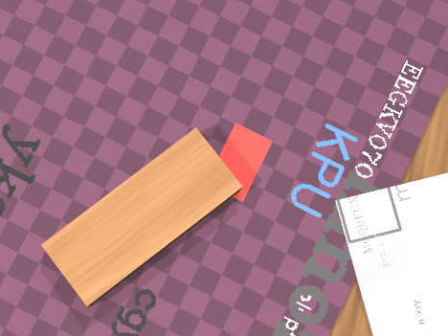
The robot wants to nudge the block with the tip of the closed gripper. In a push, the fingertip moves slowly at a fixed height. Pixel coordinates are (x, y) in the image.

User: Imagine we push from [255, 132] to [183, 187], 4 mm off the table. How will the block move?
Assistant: It slides along with almost no turn.
